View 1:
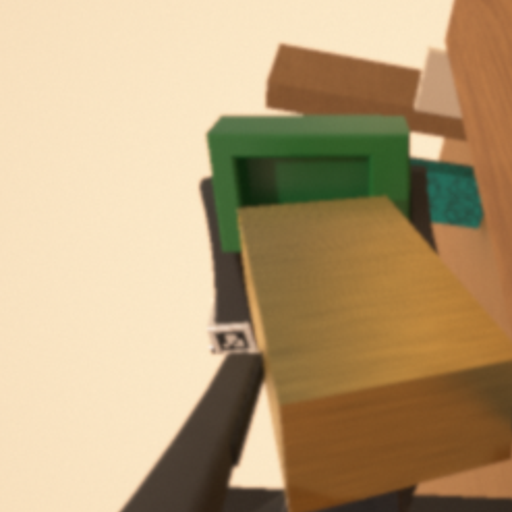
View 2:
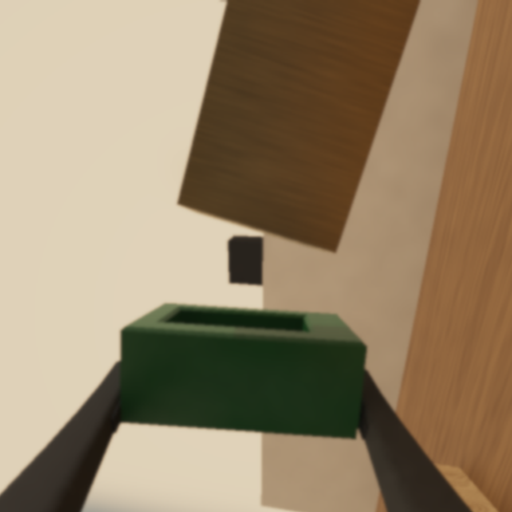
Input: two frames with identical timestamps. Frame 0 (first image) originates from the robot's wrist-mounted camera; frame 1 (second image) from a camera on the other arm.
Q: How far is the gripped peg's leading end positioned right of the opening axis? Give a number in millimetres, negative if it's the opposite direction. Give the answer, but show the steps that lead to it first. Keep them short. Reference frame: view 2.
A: Tip at [258, 230], opening at [239, 317]
Gap along the axis ≈ 25.7 mm
Pushed straight in, it lands at [252, 322]
Its miss has a component of 13.7 px right
Scale that way ≈ 3.4 px/mm
Offset = 13.7 / 3.4 = 4.0 mm
Answer: 4.0

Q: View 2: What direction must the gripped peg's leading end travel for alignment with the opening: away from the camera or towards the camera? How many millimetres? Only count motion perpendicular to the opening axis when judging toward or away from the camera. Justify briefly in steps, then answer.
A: View 2: tip at [258, 230], opening at [239, 317]
View 1: tip at [316, 240], opening at [305, 193]
Let g be the gap along the axis, d the offset away from view 2's camera, and s the offset to the right in view 2
s ≈ 4.0 mm
In view 2 it looks 24.2 mm out along the axis: 0.98 g + 0.2 d = 24.2
In view 1 it looks 12.4 mm out along the axis: 0.35 g - 0.9 d - 0.26 s = 12.4
Solving: g = 25.7 mm, d = -4.9 mm
Answer: Away, 4.9 mm

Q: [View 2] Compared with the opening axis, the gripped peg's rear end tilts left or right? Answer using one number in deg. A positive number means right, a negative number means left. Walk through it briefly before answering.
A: Tip at [258, 230]
50 mm back along its center line: [315, 34]
If it were straight, that would be at [270, 25]
The difference has a component of 45.3 px right
At about 4.0 px/mm, that's 45.3 / 4.0 = 11.3 mm
Its rear end leans asin(11.3 / 50) = 13° that way, so its tip points left
Answer: 13

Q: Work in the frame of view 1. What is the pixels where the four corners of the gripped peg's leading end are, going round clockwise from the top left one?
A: [237, 208], [385, 196], [385, 268], [246, 286]

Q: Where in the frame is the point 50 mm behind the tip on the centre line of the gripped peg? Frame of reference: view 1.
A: [360, 332]

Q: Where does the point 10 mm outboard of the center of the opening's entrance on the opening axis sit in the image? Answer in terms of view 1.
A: [303, 205]

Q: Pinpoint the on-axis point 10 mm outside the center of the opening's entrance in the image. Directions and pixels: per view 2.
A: [241, 284]

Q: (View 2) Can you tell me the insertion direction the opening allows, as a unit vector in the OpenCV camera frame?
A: [-0.06, 0.98, 0.19]

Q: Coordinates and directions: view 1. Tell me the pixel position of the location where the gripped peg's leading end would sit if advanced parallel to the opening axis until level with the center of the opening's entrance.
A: [320, 207]
